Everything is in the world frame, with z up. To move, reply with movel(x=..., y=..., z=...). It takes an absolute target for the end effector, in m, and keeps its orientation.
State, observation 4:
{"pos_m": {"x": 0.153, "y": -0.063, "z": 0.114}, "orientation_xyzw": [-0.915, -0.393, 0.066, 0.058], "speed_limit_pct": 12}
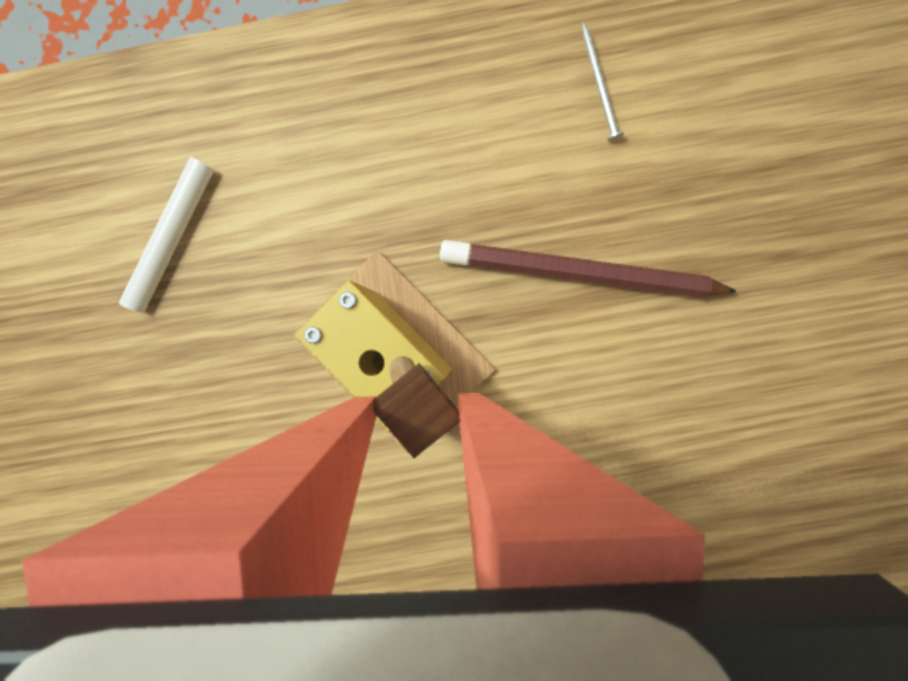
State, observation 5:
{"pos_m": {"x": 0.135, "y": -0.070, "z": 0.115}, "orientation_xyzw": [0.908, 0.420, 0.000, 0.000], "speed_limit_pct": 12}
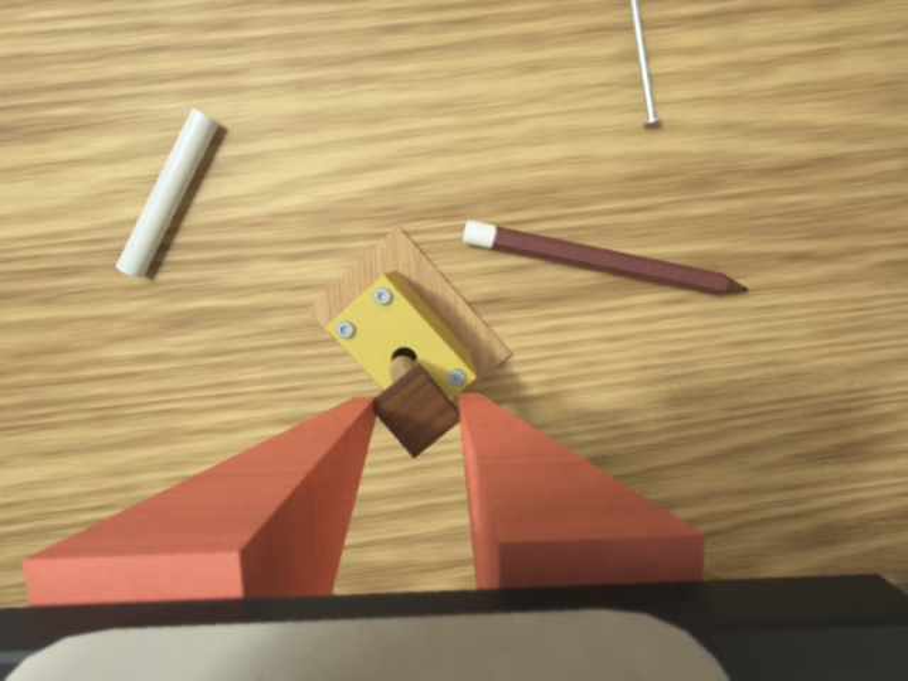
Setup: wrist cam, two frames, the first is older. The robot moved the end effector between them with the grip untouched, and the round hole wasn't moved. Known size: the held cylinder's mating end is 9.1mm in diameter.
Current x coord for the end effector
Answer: 0.135

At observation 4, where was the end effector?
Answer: {"x": 0.153, "y": -0.063, "z": 0.114}

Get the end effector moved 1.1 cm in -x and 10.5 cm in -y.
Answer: movel(x=0.124, y=-0.175, z=0.115)
